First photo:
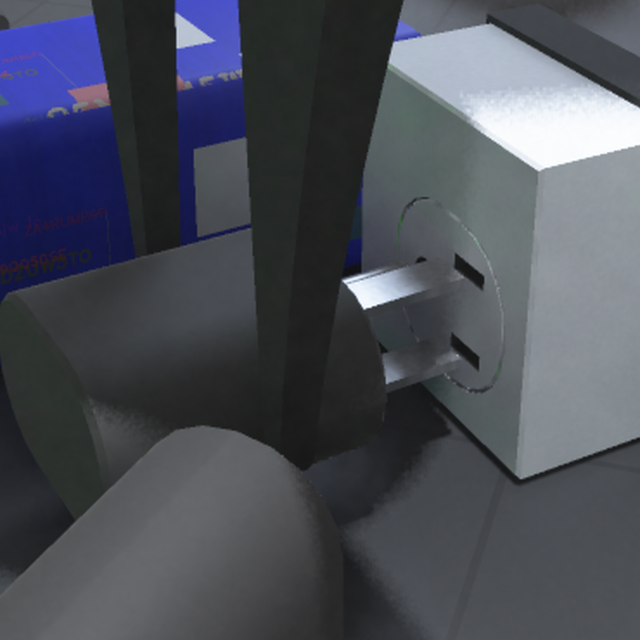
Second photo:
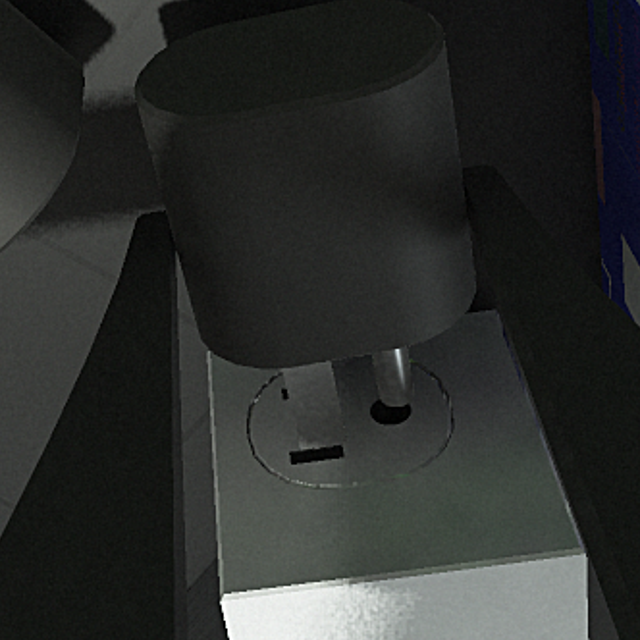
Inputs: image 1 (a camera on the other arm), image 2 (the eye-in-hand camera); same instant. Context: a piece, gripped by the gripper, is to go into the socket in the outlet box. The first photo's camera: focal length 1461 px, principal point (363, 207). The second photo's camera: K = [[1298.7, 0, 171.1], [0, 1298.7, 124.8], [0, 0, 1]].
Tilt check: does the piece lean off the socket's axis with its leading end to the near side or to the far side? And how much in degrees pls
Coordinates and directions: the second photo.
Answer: 0 degrees
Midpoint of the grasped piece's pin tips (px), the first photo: (430, 295)
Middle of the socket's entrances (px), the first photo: (446, 295)
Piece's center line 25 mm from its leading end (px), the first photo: (271, 344)
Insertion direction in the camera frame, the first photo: [0.87, -0.22, 0.43]
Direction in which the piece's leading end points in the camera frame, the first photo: [0.85, -0.23, 0.47]
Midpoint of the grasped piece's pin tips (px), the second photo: (355, 404)
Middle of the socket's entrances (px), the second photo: (348, 416)
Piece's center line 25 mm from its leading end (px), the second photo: (326, 261)
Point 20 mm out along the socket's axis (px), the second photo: (332, 303)
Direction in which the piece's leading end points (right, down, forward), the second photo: [0.22, 0.84, 0.49]
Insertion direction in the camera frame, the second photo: [0.17, 0.85, 0.50]
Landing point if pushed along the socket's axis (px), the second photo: (356, 415)
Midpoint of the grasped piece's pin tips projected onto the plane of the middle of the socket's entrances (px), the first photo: (442, 291)
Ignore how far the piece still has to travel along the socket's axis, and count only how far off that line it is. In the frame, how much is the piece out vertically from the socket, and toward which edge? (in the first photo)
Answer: 1 mm, toward the top edge
